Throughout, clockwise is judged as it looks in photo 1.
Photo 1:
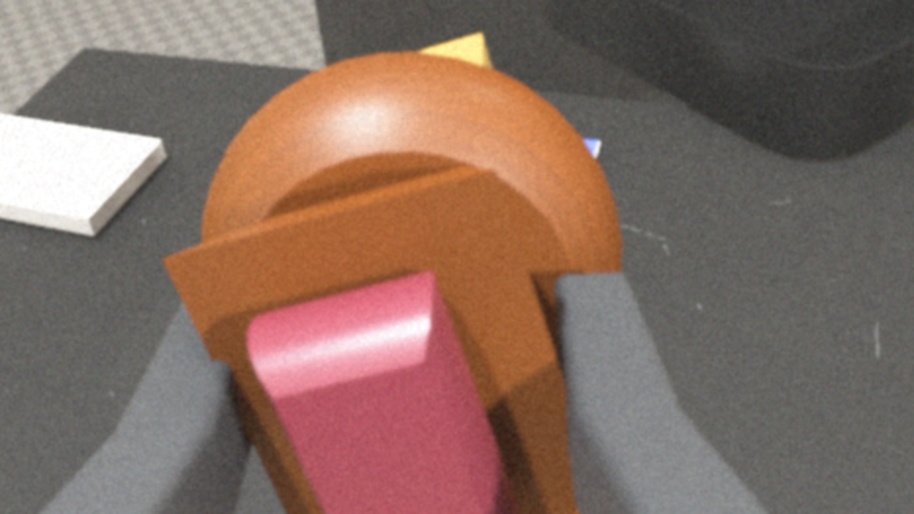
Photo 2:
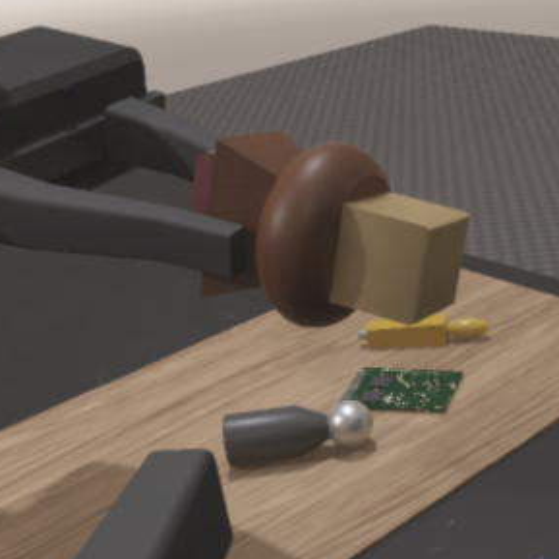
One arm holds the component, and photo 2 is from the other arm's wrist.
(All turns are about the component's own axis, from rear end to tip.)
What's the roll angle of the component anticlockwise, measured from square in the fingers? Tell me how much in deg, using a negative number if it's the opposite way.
14
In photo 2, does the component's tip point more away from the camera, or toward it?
toward
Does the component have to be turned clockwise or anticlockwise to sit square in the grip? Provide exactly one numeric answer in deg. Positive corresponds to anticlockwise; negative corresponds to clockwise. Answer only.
-14
